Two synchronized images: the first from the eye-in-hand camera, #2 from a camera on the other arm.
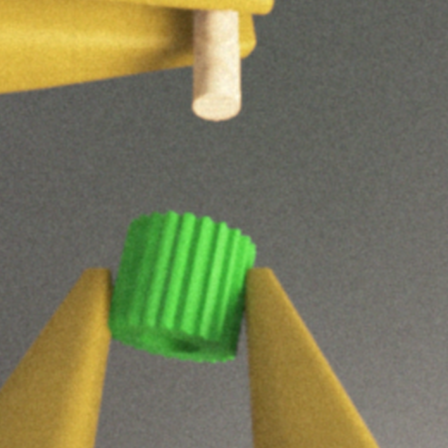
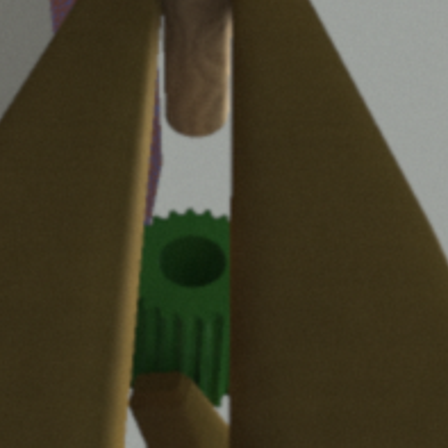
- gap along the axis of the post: 0.0283 m
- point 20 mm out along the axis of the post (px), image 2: (196, 202)
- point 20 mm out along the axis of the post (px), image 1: (216, 200)
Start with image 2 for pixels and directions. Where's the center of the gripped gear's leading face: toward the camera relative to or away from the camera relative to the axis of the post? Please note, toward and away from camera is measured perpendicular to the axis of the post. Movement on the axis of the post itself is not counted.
toward
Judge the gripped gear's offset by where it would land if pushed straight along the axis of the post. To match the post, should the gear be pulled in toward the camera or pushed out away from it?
Pushed out
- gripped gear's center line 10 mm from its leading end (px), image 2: (189, 307)
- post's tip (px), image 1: (216, 106)
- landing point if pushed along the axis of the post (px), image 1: (192, 104)
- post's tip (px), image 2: (196, 113)
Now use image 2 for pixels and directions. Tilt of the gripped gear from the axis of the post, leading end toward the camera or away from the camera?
away
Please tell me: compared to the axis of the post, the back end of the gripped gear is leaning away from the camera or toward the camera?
toward
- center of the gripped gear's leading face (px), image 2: (192, 260)
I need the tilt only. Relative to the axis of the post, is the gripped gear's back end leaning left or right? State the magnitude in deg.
left, 2 deg
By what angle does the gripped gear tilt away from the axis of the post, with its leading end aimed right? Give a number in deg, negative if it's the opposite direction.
2
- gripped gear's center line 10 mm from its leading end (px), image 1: (181, 291)
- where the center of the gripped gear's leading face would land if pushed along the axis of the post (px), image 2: (192, 138)
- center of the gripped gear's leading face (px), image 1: (192, 240)
